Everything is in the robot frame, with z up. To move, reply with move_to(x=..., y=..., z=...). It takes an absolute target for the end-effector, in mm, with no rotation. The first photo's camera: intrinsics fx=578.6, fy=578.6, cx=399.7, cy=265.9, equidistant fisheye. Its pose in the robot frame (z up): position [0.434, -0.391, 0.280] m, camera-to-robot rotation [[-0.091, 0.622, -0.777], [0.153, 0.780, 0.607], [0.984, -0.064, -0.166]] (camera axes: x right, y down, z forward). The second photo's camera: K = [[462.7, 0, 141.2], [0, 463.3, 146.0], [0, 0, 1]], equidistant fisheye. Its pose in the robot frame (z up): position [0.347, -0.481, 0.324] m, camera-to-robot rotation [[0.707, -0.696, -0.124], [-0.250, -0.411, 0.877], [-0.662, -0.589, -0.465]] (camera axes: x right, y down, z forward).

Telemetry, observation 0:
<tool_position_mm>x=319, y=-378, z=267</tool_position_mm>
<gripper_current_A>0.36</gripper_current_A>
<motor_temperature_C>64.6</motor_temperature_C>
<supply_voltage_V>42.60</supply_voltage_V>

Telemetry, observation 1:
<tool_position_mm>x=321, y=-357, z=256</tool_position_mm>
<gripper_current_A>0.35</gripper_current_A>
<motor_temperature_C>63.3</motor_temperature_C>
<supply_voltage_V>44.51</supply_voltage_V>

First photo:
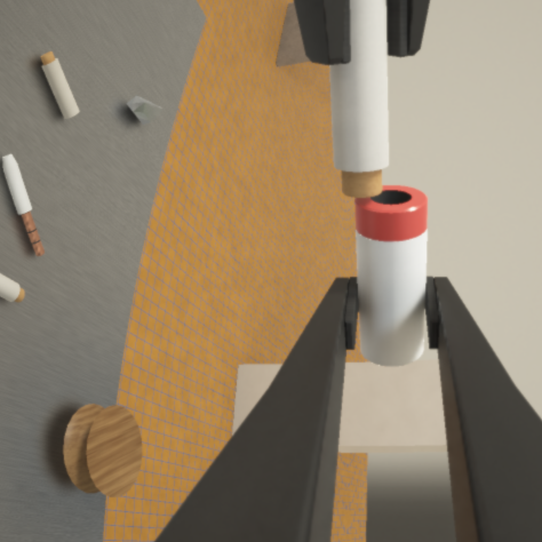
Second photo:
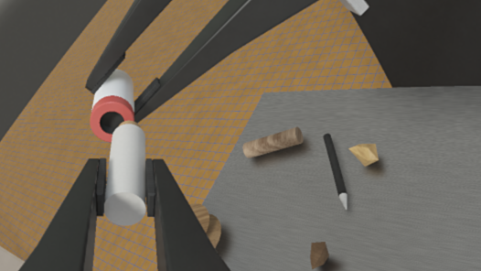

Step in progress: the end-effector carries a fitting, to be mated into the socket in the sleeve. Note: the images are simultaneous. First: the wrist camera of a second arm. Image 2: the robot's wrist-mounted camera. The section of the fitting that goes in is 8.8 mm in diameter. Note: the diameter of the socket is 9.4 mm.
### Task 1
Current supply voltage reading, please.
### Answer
44.51 V
